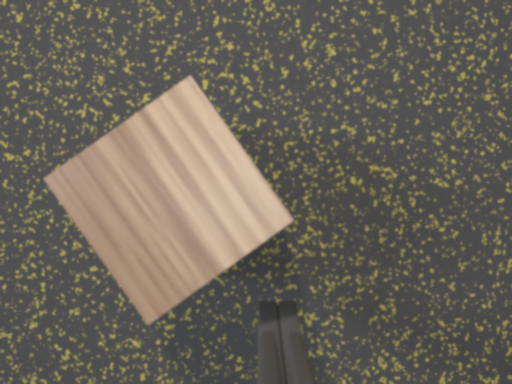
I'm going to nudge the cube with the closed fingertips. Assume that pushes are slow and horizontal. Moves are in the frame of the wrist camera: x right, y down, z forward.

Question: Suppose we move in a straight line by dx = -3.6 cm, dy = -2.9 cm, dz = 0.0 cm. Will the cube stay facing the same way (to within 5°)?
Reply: No

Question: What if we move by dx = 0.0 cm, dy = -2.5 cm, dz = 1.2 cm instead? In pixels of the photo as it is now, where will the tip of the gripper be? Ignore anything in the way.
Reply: [273, 238]
